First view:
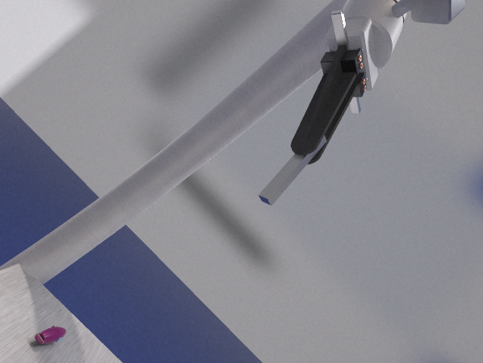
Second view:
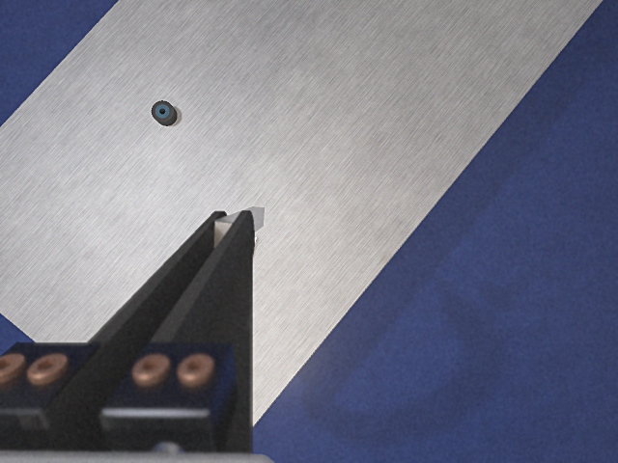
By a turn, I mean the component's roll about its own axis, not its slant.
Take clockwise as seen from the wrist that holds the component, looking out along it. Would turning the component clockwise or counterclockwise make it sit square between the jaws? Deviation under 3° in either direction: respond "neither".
Counterclockwise
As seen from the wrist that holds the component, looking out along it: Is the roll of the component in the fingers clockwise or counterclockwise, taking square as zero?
Clockwise
